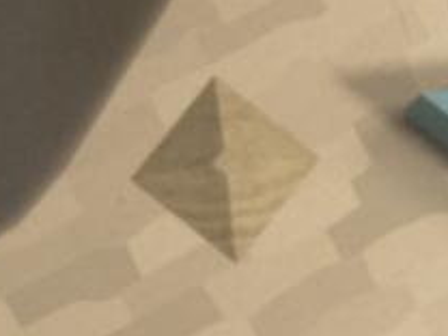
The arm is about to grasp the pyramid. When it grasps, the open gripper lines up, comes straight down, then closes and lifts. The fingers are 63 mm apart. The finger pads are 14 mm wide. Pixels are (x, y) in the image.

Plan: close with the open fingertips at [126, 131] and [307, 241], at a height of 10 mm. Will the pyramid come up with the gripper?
No.
